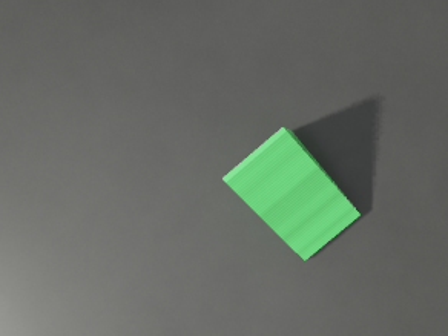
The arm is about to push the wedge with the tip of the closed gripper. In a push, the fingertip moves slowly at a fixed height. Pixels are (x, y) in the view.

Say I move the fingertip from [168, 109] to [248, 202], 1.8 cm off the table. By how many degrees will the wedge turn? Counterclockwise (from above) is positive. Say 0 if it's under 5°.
43
